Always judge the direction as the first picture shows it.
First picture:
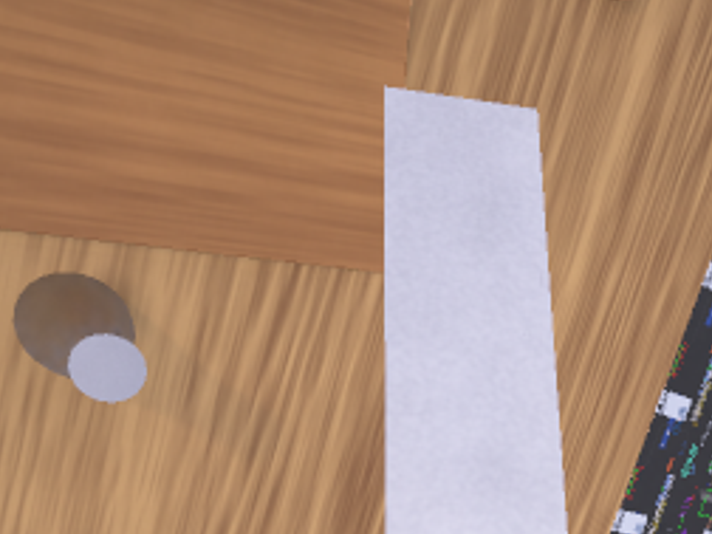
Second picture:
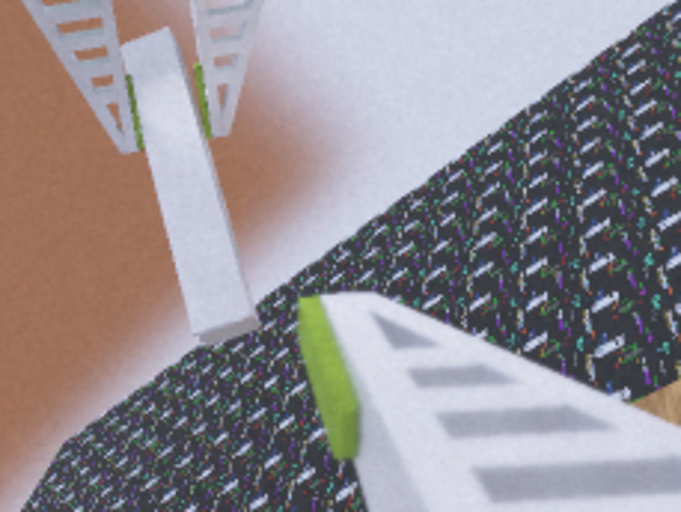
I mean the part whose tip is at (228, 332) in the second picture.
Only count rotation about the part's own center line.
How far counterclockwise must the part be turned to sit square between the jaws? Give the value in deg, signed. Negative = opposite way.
15
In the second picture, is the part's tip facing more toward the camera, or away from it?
toward
